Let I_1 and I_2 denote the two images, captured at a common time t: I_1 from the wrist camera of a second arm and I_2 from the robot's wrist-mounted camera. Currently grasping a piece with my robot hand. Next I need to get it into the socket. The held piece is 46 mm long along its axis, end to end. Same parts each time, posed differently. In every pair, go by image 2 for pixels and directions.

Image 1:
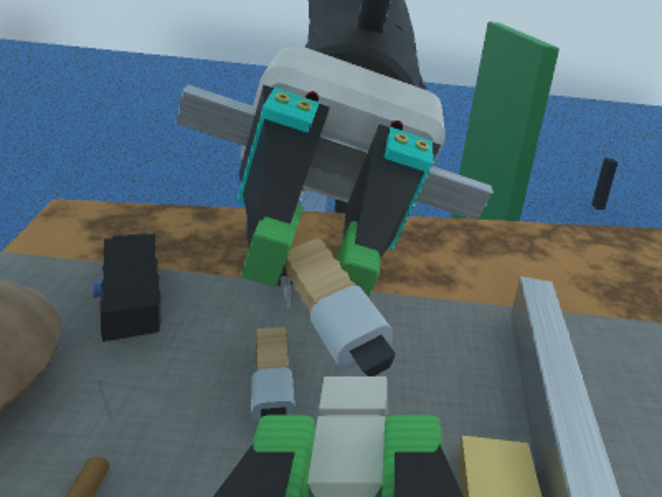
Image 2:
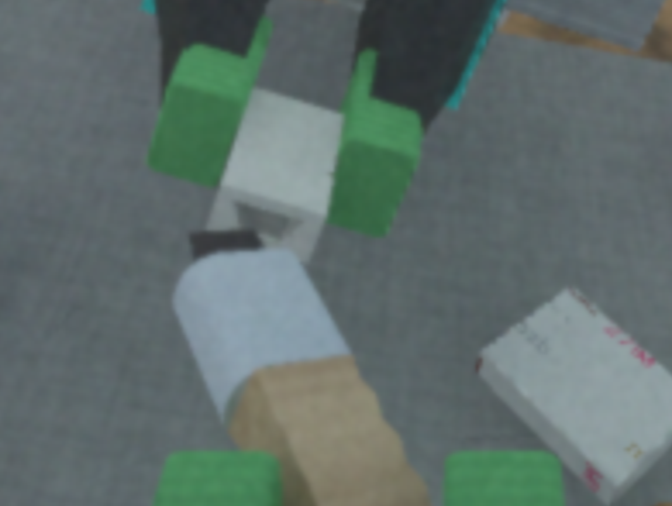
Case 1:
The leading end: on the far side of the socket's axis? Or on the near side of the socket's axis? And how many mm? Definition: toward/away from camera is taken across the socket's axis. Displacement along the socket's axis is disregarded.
Near side, 0.3 mm
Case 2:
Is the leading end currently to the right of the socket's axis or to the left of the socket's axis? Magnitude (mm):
Left, 5.0 mm
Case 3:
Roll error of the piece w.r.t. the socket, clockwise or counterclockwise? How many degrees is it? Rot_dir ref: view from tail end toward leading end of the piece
Clockwise, 2 degrees
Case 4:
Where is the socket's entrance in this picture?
[265, 224]

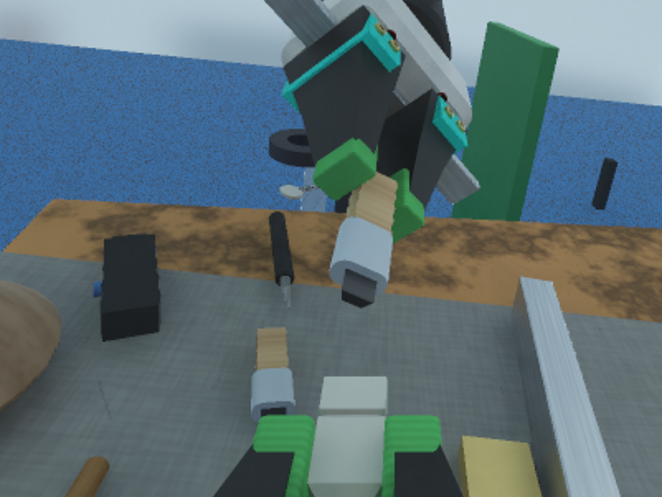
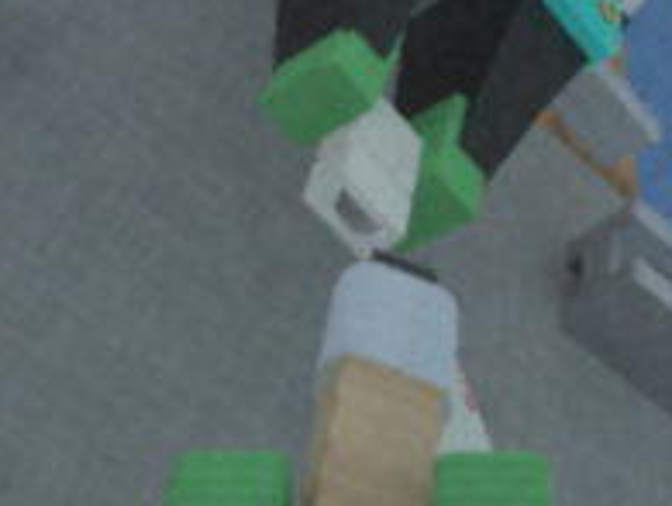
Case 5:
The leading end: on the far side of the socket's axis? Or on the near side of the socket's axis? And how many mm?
Near side, 7.2 mm
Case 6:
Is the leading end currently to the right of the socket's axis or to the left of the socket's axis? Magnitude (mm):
Right, 7.6 mm
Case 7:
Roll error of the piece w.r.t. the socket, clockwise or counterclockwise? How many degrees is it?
Counterclockwise, 29 degrees
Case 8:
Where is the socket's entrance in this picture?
[353, 217]

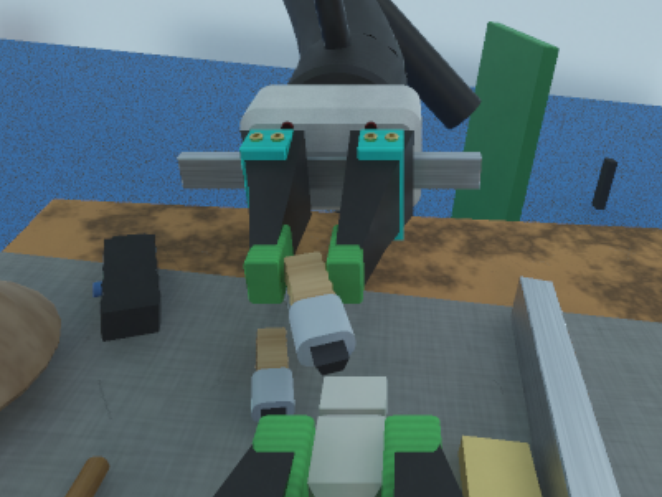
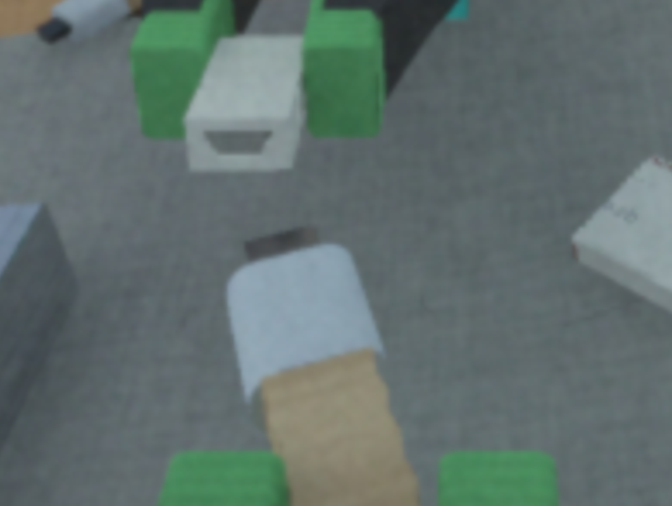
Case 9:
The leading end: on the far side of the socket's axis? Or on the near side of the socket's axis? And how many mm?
Far side, 4.2 mm
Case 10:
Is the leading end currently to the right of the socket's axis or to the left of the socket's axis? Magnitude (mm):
Right, 8.5 mm
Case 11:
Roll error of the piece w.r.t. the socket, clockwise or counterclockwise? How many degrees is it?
Counterclockwise, 1 degree
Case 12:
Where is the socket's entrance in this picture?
[238, 144]

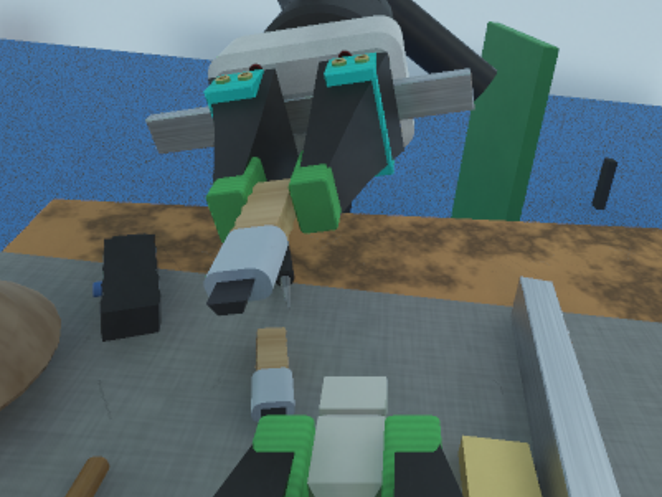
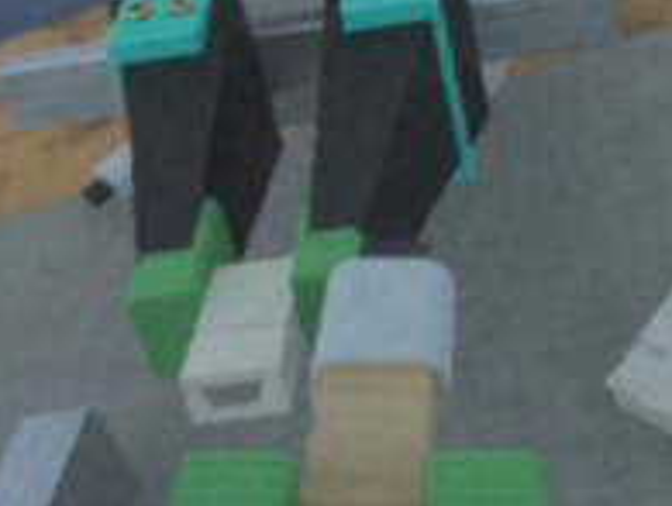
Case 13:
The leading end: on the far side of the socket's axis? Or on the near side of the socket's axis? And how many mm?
Near side, 28.3 mm
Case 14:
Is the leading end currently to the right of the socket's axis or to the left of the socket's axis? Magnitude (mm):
Right, 16.9 mm
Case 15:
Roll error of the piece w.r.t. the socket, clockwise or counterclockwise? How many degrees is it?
Clockwise, 9 degrees
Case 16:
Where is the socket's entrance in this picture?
[235, 395]
